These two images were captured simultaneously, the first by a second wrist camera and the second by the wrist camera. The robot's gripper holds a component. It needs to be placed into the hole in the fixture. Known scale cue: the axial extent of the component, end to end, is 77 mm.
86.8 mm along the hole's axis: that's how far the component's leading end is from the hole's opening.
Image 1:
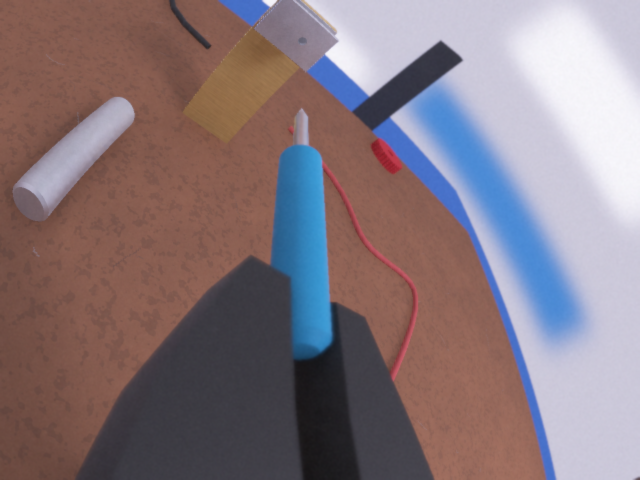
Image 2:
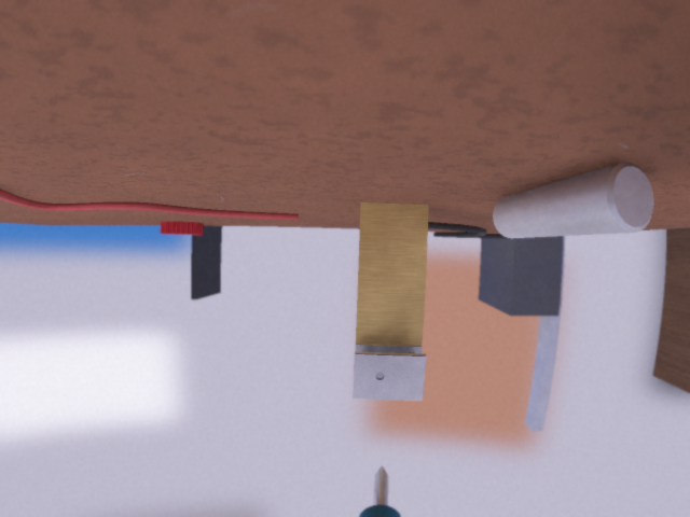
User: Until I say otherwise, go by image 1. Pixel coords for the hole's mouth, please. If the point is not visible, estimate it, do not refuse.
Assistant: (302, 41)
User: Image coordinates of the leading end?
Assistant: (301, 109)
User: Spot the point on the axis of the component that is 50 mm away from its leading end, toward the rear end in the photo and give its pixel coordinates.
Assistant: (299, 227)
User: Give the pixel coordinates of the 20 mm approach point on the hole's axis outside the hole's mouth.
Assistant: (302, 51)
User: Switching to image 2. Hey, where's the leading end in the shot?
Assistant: (381, 466)
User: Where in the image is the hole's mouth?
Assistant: (379, 376)
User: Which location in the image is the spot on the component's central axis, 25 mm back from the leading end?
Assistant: (380, 514)
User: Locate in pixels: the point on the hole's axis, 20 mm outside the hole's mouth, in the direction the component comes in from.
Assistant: (380, 390)
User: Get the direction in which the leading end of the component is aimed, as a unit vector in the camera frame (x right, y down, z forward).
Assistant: [0.10, 0.01, 0.99]
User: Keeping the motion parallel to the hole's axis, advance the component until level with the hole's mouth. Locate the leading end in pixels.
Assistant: (378, 377)
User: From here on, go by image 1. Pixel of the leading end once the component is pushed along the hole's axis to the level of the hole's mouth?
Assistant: (303, 41)
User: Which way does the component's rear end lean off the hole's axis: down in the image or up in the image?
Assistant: Down
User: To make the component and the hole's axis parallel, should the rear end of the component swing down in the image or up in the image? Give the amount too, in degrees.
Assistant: Up, 3°
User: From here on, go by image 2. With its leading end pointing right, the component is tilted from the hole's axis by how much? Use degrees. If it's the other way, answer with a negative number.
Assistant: +2
